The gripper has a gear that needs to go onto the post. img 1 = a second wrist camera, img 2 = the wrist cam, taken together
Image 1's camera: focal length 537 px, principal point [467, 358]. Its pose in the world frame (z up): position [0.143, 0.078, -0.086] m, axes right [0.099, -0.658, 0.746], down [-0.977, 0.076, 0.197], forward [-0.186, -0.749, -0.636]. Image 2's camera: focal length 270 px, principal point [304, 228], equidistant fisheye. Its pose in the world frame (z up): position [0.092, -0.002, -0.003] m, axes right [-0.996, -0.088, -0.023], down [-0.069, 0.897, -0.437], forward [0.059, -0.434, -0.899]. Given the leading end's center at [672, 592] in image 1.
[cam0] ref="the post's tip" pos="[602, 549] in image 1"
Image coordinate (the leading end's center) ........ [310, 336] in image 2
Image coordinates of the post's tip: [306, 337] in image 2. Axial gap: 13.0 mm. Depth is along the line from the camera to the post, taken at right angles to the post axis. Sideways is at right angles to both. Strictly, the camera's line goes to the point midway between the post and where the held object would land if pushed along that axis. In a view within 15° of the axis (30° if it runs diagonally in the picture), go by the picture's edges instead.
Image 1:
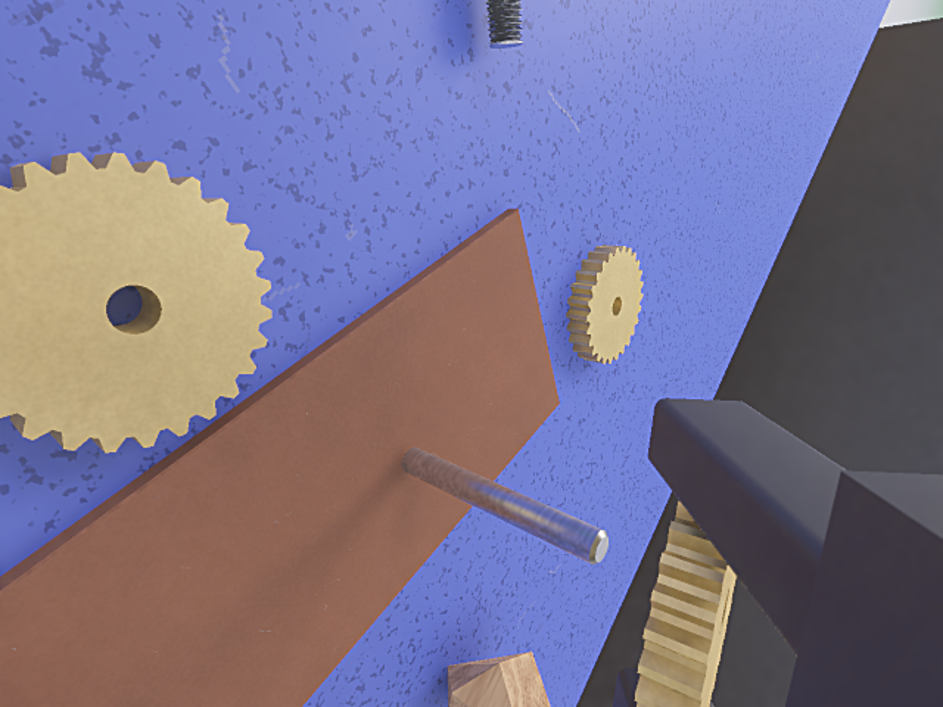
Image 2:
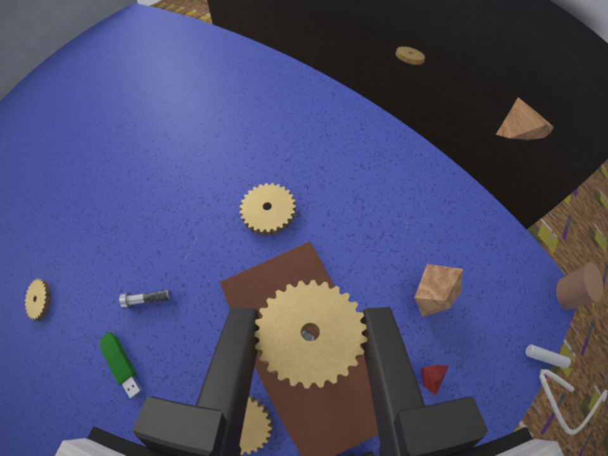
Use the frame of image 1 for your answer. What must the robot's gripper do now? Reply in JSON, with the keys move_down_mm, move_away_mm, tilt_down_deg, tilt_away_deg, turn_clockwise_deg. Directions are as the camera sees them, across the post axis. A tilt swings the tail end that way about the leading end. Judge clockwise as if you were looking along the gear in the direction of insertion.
{"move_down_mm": -1.5, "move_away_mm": -1.0, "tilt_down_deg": 6, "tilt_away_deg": -7, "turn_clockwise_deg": 0}

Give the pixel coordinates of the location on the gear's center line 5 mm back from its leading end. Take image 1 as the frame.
[705, 603]

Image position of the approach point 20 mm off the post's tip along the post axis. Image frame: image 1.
[718, 603]

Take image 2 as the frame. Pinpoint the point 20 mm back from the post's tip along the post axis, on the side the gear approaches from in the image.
[305, 335]

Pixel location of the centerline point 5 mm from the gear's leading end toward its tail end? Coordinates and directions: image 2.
[310, 333]

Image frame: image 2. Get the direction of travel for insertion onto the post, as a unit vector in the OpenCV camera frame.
[0.02, 0.44, 0.90]

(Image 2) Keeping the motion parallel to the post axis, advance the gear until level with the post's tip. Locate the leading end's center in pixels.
[310, 337]

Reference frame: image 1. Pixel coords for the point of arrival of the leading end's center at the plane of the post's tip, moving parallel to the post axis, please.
[601, 557]

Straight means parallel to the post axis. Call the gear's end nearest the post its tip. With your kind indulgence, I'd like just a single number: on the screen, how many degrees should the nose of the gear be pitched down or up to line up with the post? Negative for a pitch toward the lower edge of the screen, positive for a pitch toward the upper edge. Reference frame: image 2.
+9°

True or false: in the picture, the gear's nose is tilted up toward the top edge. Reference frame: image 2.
False
